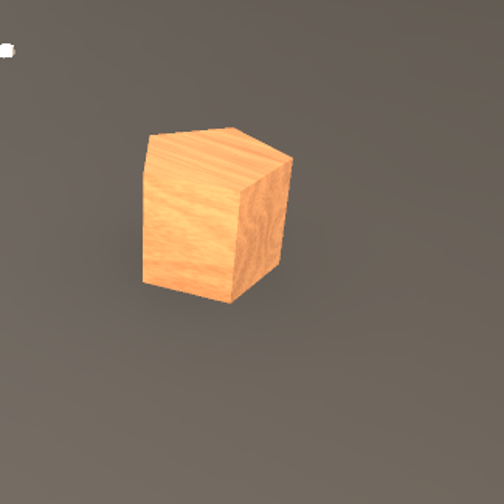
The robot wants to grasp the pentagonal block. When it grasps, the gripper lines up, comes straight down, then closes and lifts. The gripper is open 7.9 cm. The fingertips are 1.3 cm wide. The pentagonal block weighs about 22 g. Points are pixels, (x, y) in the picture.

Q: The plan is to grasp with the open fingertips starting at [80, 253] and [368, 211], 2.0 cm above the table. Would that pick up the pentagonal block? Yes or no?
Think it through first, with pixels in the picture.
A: Way in: clear.
The fingers overlap it by 1.3 cm from their tips.
They meet a corner or a slope.
That's too steep for friction to hold.
Answer: No
